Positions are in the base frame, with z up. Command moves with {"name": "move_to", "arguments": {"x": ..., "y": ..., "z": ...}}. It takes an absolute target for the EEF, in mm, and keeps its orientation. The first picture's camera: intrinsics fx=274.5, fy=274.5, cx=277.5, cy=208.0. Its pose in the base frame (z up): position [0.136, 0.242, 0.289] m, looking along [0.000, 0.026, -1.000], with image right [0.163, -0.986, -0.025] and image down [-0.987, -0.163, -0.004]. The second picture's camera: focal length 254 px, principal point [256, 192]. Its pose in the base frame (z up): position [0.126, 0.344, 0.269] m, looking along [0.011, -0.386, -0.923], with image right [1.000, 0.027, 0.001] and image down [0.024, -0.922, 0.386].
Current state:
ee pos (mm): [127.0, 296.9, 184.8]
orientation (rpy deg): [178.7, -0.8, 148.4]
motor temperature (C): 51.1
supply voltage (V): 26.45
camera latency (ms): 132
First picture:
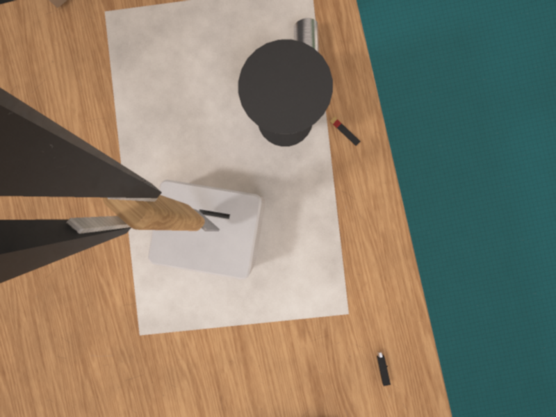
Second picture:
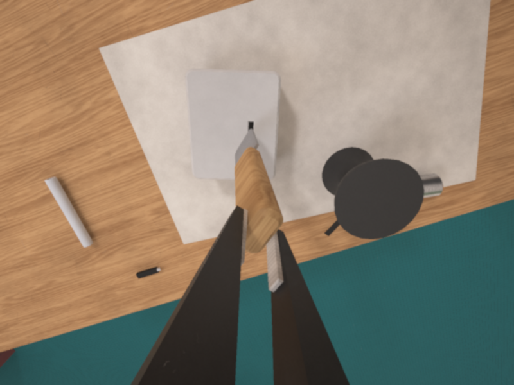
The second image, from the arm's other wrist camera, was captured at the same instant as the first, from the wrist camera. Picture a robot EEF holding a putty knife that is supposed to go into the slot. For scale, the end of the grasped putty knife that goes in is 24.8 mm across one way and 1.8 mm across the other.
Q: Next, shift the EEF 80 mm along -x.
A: {"name": "move_to", "arguments": {"x": 47.0, "y": 296.9, "z": 184.8}}

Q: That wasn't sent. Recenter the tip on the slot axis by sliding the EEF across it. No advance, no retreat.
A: {"name": "move_to", "arguments": {"x": 132.9, "y": 297.0, "z": 184.8}}
